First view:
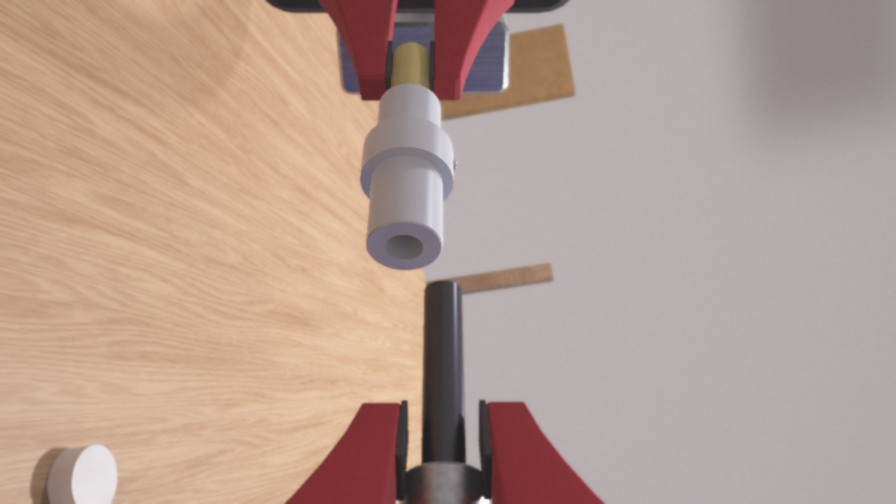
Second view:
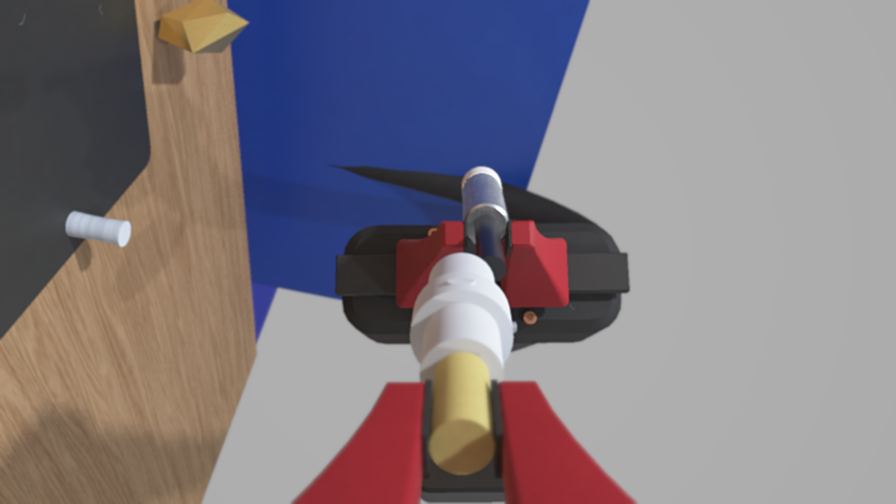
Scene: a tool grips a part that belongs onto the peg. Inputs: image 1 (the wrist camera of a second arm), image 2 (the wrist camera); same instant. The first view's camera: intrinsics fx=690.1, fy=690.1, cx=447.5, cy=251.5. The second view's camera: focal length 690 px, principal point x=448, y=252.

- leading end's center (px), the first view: x=404, y=247
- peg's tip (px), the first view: x=443, y=291
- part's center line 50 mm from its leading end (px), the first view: x=410, y=88
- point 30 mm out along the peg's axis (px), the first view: x=442, y=175
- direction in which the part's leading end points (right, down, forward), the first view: [0.01, 0.77, -0.64]
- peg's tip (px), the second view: x=491, y=269
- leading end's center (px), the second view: x=461, y=283
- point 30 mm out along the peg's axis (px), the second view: x=498, y=323
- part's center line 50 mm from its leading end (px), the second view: x=461, y=401
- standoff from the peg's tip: 11.4 mm
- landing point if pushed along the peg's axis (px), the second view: x=461, y=265
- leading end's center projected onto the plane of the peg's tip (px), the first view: x=402, y=295

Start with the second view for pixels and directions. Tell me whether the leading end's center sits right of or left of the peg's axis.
left

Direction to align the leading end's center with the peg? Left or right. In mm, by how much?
right, 7.3 mm

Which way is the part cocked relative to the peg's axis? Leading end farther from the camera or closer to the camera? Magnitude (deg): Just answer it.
farther, 1 degree

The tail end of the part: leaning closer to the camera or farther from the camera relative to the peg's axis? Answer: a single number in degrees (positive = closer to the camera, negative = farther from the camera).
1

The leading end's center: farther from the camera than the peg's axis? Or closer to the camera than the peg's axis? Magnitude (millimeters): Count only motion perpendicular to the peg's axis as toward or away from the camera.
closer, 1.5 mm

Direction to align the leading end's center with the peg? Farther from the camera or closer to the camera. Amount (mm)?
farther, 1.5 mm

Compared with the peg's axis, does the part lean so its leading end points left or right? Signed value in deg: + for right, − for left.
0

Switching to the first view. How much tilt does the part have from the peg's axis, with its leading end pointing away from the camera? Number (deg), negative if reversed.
-1
